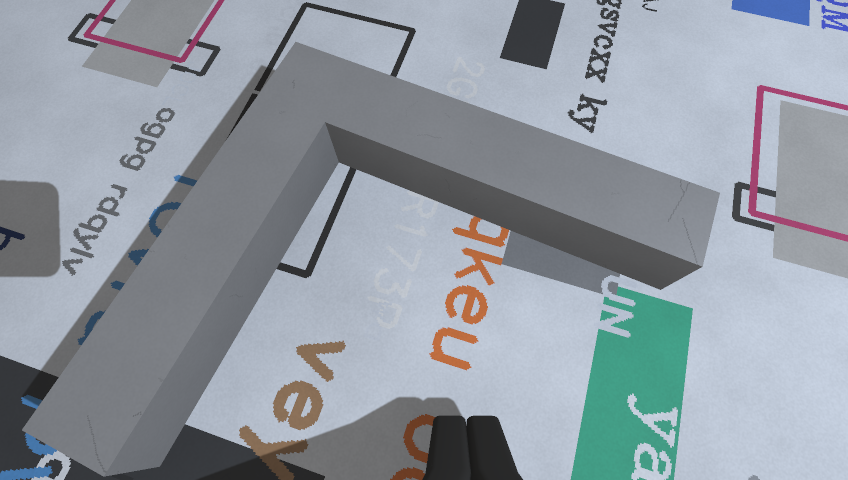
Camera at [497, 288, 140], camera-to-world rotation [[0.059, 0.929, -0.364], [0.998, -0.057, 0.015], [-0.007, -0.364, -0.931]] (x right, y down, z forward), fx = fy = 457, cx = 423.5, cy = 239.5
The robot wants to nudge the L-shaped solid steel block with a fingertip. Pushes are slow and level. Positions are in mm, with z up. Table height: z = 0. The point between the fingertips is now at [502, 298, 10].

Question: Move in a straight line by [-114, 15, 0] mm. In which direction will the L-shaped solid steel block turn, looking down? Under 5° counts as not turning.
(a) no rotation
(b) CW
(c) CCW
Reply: c
